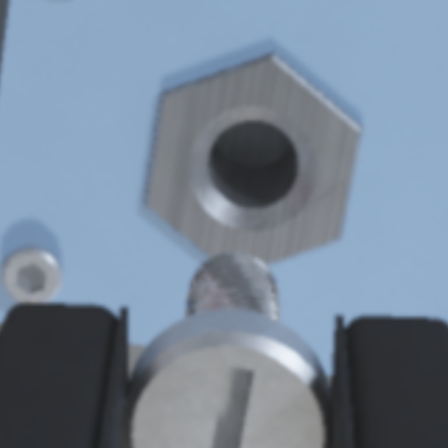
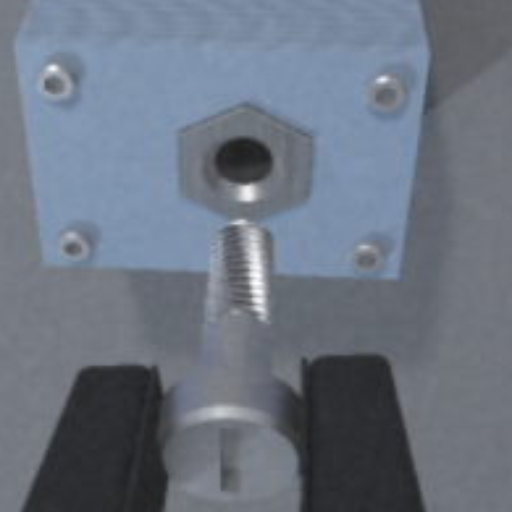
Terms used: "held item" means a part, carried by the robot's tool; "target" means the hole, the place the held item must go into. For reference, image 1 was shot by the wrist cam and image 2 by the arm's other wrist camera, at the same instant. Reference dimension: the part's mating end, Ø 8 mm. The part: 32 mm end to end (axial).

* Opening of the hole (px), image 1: [253, 169]
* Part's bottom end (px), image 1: [233, 293]
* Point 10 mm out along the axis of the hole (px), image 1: [253, 196]
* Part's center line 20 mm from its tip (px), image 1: [230, 374]
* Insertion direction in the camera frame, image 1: [-0.06, -0.36, 0.93]
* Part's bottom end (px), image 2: [243, 241]
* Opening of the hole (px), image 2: [243, 169]
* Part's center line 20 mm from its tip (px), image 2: [236, 365]
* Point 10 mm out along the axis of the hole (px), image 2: [240, 214]
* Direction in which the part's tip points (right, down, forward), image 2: [0.05, -0.58, 0.81]
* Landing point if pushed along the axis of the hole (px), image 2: [249, 138]
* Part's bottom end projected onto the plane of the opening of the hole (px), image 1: [235, 225]

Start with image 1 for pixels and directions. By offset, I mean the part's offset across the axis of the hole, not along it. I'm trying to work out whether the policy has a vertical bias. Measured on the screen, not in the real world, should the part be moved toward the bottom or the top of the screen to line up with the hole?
Top

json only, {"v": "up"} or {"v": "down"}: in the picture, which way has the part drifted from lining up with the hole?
{"v": "down"}
